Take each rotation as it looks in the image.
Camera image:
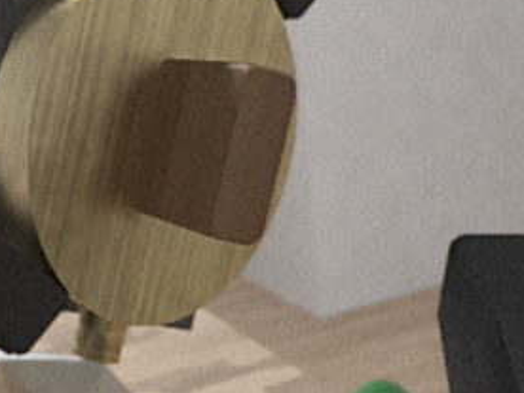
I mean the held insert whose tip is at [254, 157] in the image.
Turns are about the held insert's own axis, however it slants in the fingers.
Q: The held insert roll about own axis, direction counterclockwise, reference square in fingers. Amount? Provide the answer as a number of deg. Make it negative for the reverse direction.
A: 29
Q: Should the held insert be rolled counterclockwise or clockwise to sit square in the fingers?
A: Clockwise
